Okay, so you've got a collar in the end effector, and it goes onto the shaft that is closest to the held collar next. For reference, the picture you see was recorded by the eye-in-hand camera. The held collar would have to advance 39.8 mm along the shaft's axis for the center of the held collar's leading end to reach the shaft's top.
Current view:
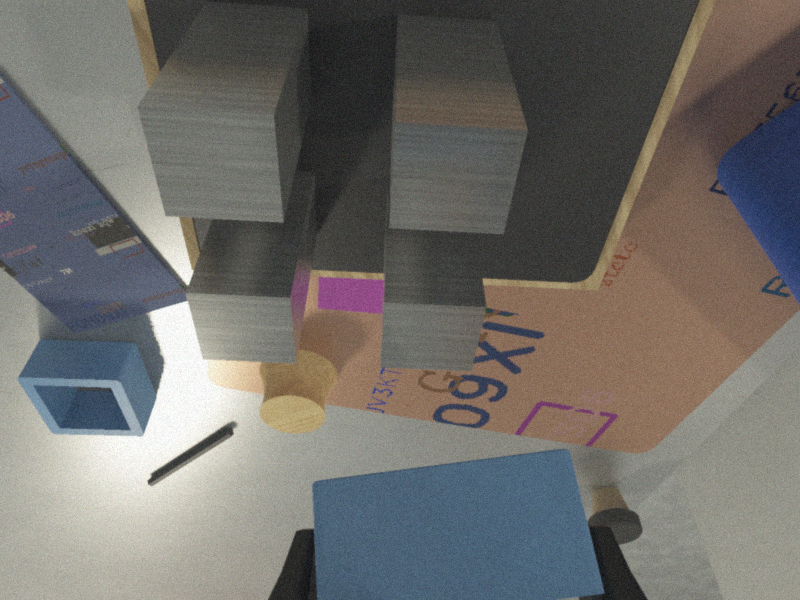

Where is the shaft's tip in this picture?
(430, 338)

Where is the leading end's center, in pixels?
(440, 487)

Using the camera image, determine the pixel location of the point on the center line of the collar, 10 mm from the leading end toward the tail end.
(448, 546)

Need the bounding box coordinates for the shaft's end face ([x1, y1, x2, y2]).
[380, 302, 486, 371]

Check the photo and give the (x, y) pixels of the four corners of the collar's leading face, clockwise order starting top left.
(309, 481), (571, 446), (534, 491), (345, 515)

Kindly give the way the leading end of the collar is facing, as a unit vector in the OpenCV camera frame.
[-0.11, -0.88, 0.45]

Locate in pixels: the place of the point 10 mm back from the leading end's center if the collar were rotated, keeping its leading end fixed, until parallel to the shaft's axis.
(443, 542)

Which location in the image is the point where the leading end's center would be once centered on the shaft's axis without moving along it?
(437, 500)

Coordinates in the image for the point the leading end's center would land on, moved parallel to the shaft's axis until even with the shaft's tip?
(432, 324)

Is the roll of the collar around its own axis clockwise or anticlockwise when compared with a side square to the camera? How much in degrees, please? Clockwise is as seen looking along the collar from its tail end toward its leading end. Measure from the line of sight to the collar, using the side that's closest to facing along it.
1 degree clockwise

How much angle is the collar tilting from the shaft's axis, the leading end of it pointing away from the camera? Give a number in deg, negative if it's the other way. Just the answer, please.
-19

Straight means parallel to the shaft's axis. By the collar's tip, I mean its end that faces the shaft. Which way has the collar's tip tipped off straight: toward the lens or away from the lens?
Toward the lens, by 19°.

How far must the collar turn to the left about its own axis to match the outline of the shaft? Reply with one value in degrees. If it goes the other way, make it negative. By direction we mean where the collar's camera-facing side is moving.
-8

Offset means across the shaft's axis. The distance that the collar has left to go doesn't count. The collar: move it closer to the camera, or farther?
Farther

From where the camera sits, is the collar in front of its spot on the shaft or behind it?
in front

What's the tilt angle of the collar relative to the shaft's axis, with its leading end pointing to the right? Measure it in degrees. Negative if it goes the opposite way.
-6

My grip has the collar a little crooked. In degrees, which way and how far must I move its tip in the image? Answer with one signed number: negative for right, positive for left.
-6°
